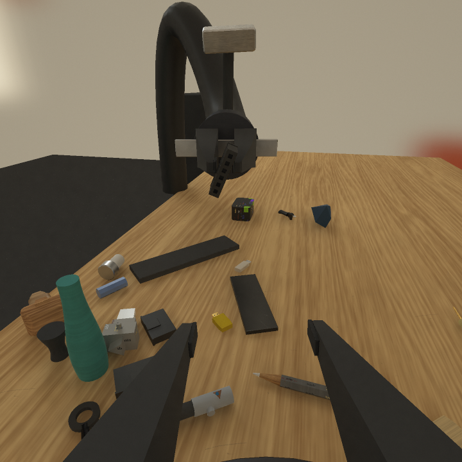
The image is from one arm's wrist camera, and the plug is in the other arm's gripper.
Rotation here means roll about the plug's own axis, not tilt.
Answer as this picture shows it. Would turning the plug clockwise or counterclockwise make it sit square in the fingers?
Counterclockwise

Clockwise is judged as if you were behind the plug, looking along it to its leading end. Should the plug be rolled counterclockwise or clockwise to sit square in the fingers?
Clockwise

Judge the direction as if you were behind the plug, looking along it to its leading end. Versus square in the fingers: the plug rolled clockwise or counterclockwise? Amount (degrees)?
Counterclockwise, 23 degrees
